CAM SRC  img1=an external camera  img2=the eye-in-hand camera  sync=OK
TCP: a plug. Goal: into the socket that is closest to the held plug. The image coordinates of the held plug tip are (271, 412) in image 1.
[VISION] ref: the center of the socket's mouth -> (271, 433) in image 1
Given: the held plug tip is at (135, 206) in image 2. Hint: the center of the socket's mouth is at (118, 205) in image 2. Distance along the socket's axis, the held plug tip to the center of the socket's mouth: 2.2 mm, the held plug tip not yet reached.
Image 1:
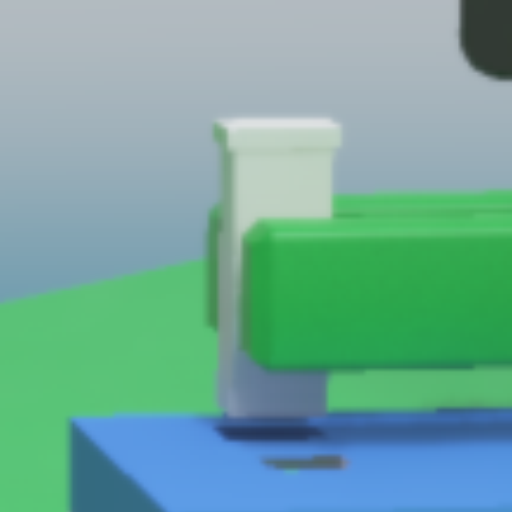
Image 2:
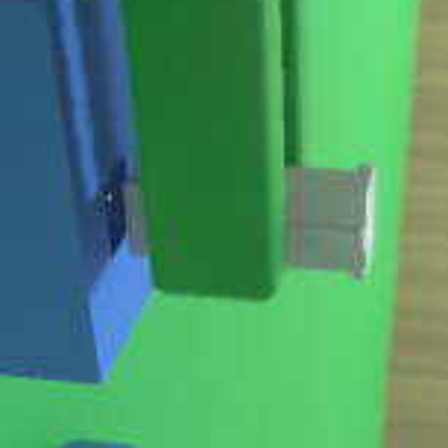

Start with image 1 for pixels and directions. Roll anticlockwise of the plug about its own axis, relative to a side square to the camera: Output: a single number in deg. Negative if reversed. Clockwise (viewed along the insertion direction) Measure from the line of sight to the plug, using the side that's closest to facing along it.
+12
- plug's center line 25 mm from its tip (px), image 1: (276, 165)
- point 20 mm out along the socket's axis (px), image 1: (274, 236)
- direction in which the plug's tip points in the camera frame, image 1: [0.02, 0.98, 0.21]
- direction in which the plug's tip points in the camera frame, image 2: [-0.98, -0.07, 0.17]
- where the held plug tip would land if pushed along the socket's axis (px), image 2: (118, 205)
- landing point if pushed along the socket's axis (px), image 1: (271, 433)
